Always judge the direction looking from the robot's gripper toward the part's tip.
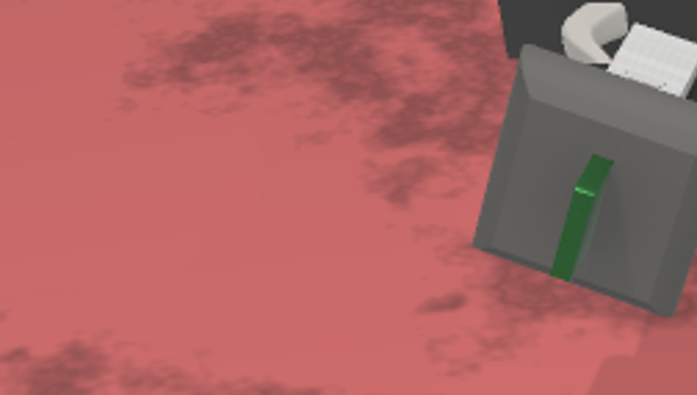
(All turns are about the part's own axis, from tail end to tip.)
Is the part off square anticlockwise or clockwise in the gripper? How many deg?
Anticlockwise, 21 deg
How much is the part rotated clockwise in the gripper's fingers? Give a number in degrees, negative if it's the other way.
-21
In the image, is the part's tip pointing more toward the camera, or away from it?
Toward
